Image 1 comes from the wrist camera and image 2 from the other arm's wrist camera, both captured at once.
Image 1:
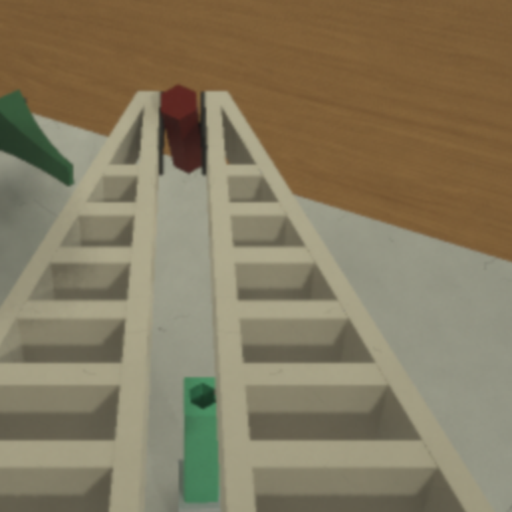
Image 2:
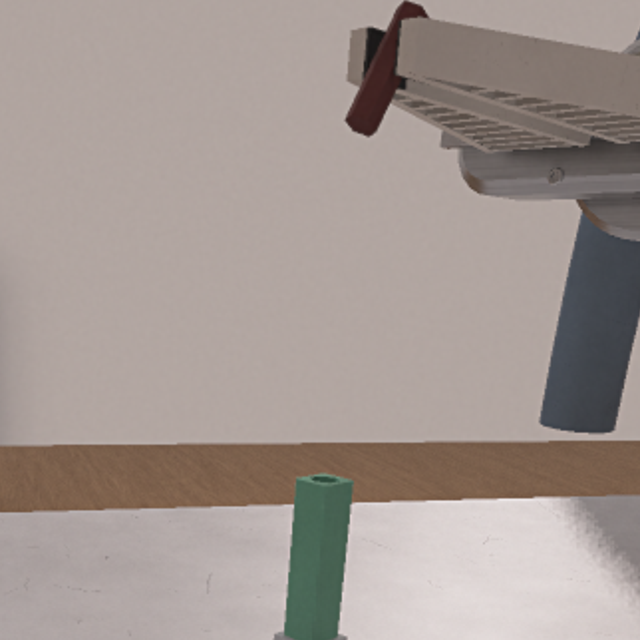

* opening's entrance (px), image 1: [202, 395]
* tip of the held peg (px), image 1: [188, 157]
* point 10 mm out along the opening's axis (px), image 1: [203, 373]
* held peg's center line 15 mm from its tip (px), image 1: [183, 128]
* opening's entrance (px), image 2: [324, 479]
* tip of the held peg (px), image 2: [360, 126]
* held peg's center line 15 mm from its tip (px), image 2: [389, 63]
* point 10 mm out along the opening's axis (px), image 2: [328, 441]
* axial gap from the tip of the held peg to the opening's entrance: 82.6 mm
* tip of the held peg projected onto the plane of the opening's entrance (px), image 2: [327, 484]
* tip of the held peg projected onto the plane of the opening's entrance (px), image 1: [187, 383]

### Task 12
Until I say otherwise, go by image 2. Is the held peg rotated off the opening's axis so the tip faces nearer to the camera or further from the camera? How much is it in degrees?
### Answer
18.5° nearer

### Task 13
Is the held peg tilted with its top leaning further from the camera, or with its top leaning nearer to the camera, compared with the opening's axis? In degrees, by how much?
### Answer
18.5° further

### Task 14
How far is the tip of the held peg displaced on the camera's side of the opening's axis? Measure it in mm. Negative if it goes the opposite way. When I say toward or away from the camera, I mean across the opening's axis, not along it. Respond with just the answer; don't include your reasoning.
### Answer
5.8

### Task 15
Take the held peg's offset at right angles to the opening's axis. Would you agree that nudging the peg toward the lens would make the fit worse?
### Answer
Yes

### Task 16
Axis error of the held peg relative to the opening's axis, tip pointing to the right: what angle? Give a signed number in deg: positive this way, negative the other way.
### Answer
-20.8

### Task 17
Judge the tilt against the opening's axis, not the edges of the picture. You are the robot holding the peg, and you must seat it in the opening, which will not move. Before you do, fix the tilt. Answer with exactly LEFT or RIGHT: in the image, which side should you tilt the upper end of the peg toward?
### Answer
LEFT

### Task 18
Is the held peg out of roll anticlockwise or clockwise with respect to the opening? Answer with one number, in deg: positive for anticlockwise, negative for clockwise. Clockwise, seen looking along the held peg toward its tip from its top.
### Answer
-0.8
